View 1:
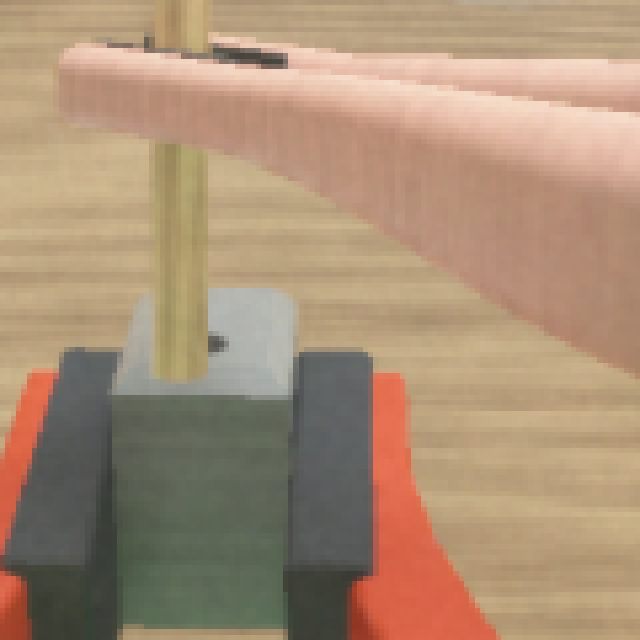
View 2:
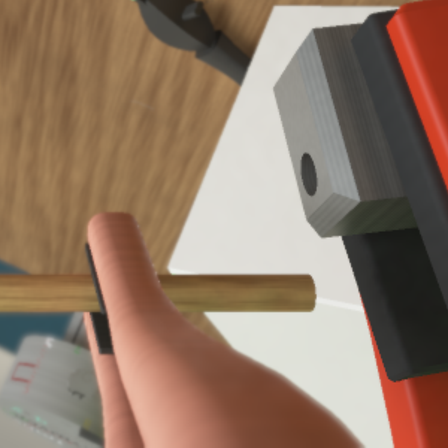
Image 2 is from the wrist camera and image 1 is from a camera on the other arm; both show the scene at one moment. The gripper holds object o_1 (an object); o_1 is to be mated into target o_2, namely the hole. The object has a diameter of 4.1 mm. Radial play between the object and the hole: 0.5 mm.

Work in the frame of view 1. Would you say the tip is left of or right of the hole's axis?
left

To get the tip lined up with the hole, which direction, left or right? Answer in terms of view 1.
right

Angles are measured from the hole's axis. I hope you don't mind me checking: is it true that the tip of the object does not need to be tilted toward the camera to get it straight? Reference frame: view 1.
Yes

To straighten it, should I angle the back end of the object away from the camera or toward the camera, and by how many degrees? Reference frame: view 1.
Toward the camera, 6 degrees

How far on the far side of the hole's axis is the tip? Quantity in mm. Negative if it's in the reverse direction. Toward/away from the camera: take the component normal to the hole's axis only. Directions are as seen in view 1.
-13.6

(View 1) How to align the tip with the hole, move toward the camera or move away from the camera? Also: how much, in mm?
13.6 mm away
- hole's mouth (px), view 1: x=196, y=344
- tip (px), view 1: x=179, y=373
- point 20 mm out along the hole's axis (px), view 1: x=192, y=106
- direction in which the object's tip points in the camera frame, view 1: [-0.03, 0.95, 0.30]
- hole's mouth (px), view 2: x=308, y=174
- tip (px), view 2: x=310, y=293
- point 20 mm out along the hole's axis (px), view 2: x=139, y=193
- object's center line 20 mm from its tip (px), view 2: x=131, y=293
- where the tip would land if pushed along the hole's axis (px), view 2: x=337, y=289
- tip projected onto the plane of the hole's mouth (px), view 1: x=180, y=412
